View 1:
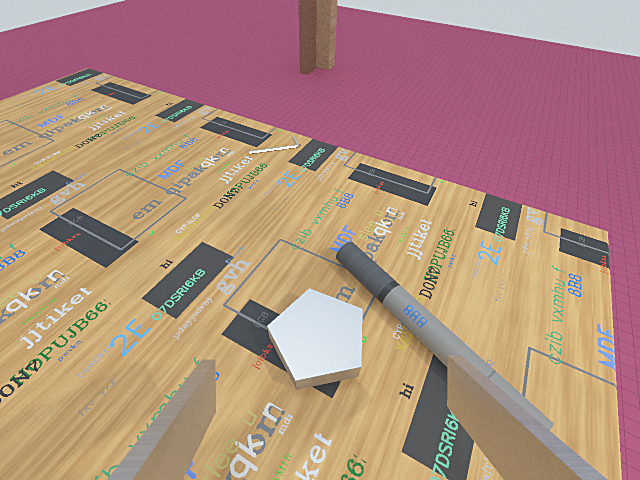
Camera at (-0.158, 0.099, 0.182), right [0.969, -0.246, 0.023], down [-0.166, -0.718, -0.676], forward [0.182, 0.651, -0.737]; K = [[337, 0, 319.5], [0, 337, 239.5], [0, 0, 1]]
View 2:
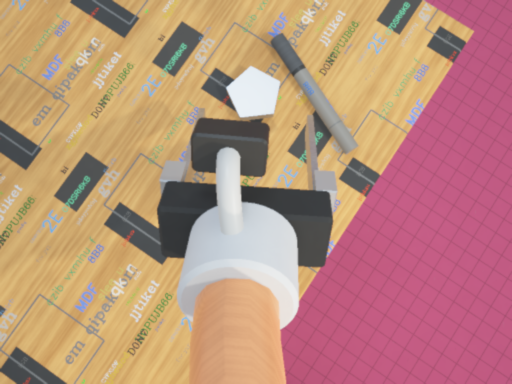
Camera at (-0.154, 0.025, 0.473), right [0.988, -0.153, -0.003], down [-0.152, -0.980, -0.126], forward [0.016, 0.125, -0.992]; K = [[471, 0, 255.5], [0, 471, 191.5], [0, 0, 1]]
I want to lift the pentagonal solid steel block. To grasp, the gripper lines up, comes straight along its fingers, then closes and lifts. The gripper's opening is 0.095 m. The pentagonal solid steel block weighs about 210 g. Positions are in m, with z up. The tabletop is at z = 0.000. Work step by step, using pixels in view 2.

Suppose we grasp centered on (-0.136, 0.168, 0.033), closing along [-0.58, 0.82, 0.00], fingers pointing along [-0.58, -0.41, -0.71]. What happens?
Open fingertips: (219, 67) and (288, 136)
Their height above the table: 0.033 m
Way in: clear.
Between the pads: nothing. They close 0.017 m short of it.
Answer: The fingers miss it, and close on air.
